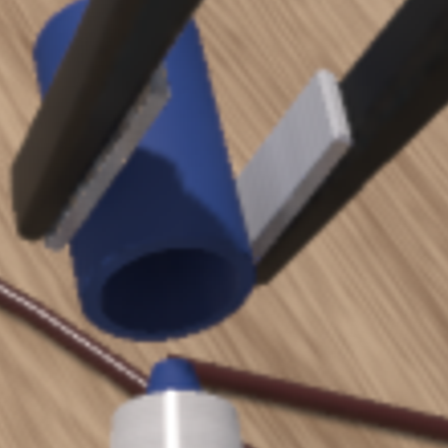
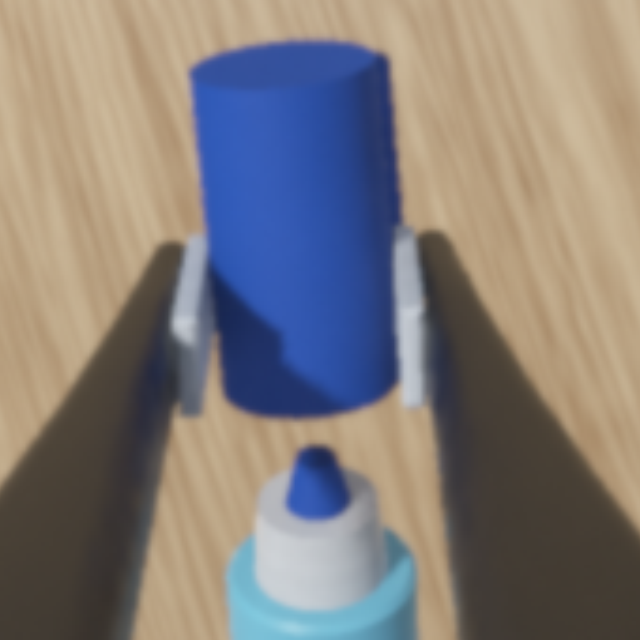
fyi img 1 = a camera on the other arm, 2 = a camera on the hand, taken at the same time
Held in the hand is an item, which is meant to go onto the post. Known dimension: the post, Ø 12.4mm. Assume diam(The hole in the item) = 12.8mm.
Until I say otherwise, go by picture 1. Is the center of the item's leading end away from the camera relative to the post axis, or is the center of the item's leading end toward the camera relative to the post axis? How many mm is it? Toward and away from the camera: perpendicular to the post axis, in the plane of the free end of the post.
0 mm
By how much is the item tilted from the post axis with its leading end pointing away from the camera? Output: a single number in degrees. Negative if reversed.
-8
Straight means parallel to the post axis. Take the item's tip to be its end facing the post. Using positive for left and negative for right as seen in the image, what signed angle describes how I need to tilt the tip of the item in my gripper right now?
8°
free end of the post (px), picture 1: [172, 367]
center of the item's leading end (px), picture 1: [169, 291]
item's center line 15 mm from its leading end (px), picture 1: [141, 163]
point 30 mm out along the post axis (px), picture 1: [160, 79]
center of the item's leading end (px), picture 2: [312, 384]
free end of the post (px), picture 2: [316, 455]
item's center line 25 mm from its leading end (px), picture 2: [287, 115]
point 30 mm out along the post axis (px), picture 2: [301, 164]
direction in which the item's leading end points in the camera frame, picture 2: [0.09, 0.97, 0.21]
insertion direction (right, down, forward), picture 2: [0.04, 0.92, 0.39]
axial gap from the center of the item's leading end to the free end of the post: 8 mm
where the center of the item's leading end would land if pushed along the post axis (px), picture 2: [316, 455]
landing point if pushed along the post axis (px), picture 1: [172, 367]
